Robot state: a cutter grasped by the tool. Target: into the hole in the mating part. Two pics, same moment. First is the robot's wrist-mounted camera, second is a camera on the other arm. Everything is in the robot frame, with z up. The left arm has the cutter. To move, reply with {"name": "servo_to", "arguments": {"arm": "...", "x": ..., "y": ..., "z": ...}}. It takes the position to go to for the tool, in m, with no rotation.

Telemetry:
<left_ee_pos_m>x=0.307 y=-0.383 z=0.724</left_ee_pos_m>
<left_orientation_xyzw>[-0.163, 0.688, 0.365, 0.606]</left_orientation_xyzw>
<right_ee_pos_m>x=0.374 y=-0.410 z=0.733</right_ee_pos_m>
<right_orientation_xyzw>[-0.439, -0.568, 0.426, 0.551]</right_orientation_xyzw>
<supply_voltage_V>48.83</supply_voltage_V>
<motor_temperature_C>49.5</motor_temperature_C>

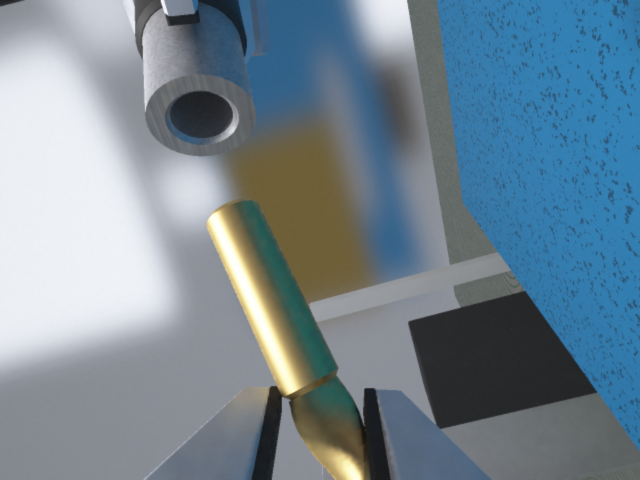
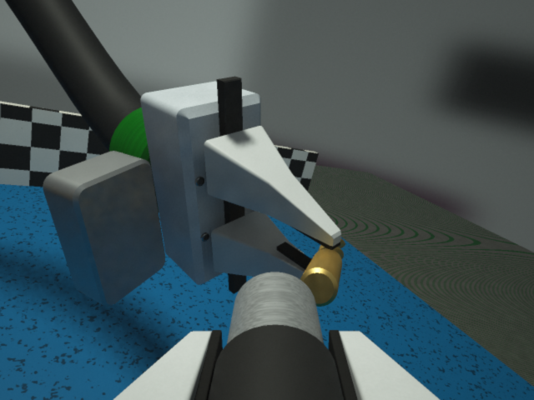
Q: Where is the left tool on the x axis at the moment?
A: 0.307

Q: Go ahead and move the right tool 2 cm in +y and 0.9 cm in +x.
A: {"name": "servo_to", "arguments": {"arm": "right", "x": 0.383, "y": -0.390, "z": 0.733}}
